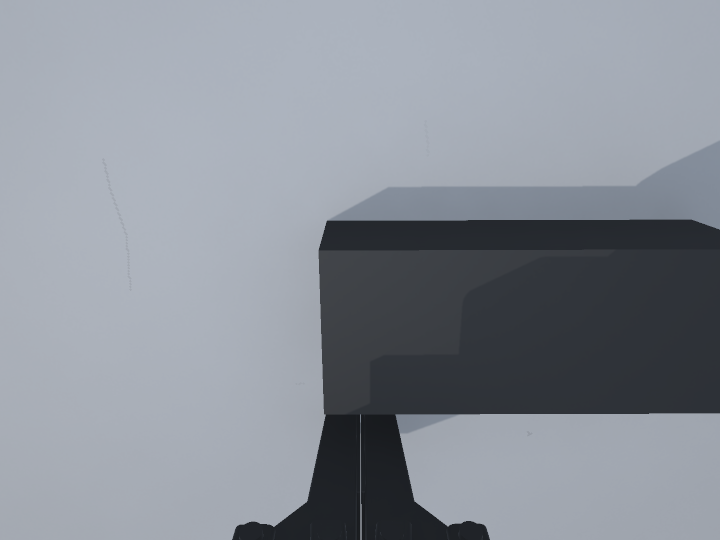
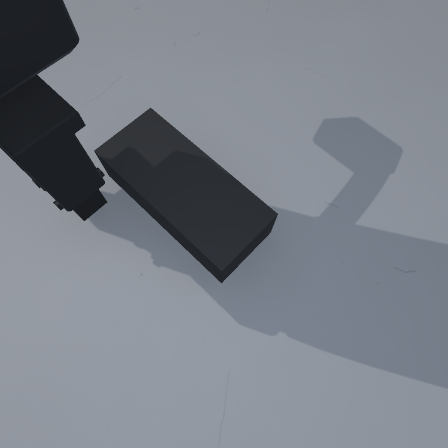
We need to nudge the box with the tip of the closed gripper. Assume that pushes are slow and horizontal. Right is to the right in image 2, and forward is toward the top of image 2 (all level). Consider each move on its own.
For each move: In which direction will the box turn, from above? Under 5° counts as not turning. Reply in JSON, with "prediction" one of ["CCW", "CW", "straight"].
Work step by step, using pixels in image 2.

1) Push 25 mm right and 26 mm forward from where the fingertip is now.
Center of mass: [185, 193]
Path: [85, 200] to [135, 159]
Looking along the push, its line passes 38 mm left of the center of mass.
Pushing on the left turns it clockwise.
Answer: {"prediction": "CW"}

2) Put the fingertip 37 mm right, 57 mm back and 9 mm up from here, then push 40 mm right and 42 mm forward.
Center of mass: [185, 193]
Path: [138, 302] to [224, 219]
Looking along the push, its line passes 27 mm right of the center of mass.
Pushing on the right turns it counterclockwise.
Answer: {"prediction": "CCW"}

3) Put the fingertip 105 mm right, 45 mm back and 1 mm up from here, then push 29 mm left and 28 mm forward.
Center of mass: [185, 193]
Path: [281, 281] to [223, 230]
The line of the push goes through the center of mass.
That leaves almost no lever to turn it.
Answer: {"prediction": "straight"}

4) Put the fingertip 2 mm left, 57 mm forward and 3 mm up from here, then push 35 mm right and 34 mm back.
Center of mass: [185, 193]
Path: [94, 113] to [148, 162]
Looking along the push, its line passes 1 mm right of the center of mass.
That leaves almost no lever to turn it.
Answer: {"prediction": "straight"}

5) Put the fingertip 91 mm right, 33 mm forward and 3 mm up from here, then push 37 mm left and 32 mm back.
Center of mass: [185, 193]
Path: [248, 147] to [181, 196]
The line of the push goes through the center of mass.
That leaves almost no lever to turn it.
Answer: {"prediction": "straight"}

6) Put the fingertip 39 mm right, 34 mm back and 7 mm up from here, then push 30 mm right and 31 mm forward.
Center of mass: [185, 193]
Path: [149, 257] to [209, 201]
Looking along the push, its line passes 14 mm right of the center of mass.
Pushing on the right turns it counterclockwise.
Answer: {"prediction": "CCW"}

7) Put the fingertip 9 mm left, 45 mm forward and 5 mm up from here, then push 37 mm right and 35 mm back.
Center of mass: [185, 193]
Path: [79, 128] to [136, 182]
Looking along the push, its line passes 14 mm right of the center of mass.
Pushing on the right turns it counterclockwise.
Answer: {"prediction": "CCW"}

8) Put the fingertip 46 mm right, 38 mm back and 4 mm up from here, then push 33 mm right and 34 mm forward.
Center of mass: [185, 193]
Path: [162, 265] to [228, 203]
Looking along the push, its line passes 21 mm right of the center of mass.
Pushing on the right turns it counterclockwise.
Answer: {"prediction": "CCW"}
